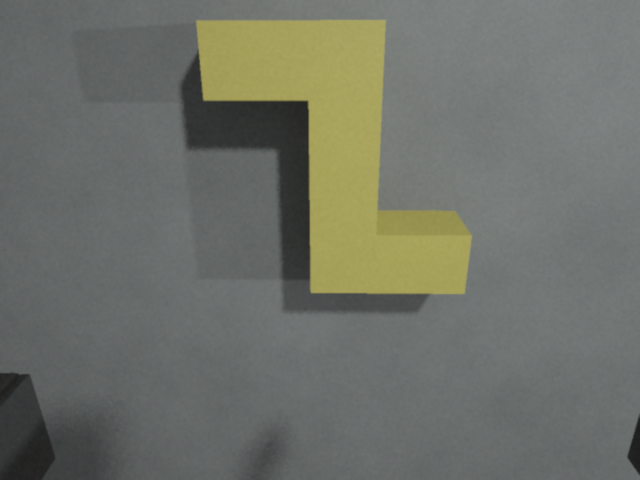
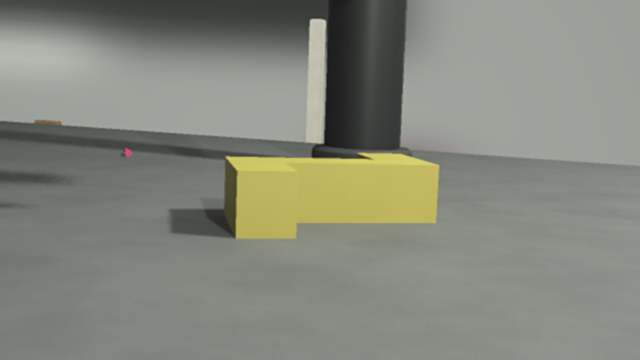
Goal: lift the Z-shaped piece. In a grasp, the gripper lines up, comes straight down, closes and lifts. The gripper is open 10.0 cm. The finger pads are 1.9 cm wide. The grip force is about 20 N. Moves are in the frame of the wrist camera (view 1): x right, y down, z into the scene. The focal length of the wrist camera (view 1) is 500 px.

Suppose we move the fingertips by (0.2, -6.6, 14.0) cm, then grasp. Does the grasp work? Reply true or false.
true
